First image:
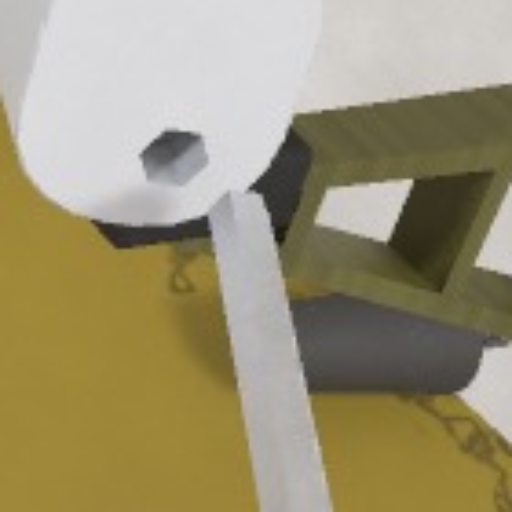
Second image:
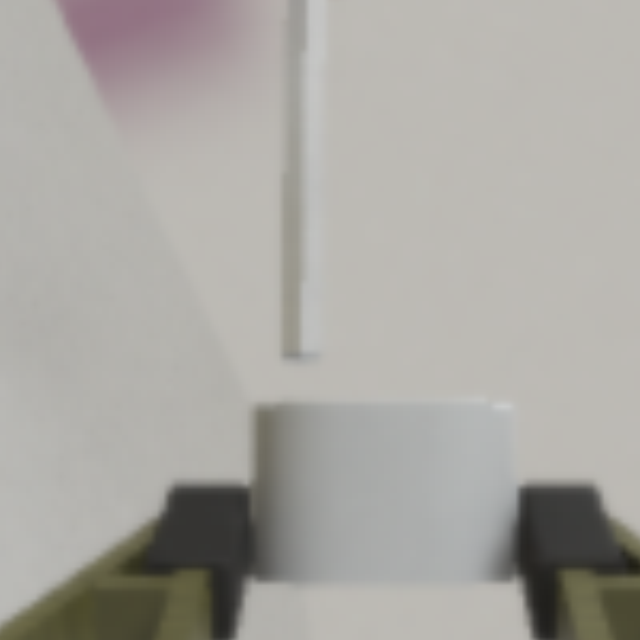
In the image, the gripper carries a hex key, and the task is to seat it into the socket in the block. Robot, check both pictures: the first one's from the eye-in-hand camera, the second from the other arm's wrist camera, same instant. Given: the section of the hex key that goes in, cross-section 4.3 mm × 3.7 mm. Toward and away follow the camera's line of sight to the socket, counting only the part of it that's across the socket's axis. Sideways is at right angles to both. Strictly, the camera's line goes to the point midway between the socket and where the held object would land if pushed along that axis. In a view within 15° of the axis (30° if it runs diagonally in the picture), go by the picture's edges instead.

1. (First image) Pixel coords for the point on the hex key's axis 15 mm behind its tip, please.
(264, 347)
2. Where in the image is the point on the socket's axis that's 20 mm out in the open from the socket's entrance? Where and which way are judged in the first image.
(243, 340)
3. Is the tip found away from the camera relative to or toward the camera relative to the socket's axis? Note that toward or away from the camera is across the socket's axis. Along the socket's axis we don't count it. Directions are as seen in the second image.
toward
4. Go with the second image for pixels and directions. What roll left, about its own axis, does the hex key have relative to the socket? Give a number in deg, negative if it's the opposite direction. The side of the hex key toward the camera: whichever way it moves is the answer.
-4
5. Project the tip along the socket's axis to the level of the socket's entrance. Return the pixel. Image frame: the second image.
(300, 402)
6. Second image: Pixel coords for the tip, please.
(301, 359)
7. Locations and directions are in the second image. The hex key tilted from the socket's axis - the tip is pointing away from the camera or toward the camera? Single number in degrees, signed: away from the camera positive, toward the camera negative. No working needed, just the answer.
-7
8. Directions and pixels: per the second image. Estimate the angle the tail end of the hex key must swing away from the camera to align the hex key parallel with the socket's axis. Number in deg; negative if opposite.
-7
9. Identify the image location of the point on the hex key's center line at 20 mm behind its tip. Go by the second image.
(303, 147)
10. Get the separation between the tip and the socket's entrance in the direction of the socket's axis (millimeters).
3.8
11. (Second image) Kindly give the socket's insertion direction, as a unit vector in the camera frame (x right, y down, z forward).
[0.00, 0.98, -0.20]
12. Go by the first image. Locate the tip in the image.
(238, 212)
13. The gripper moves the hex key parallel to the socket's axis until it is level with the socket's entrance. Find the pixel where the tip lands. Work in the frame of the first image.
(225, 180)
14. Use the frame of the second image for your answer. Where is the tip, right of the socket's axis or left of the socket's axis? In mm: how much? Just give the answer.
1.4 mm left
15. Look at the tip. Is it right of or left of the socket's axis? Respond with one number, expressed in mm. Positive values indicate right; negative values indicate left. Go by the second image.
-1.4
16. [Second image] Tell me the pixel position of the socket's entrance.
(316, 404)
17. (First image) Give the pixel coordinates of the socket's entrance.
(174, 158)
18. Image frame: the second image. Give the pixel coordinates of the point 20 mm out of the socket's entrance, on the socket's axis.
(318, 189)
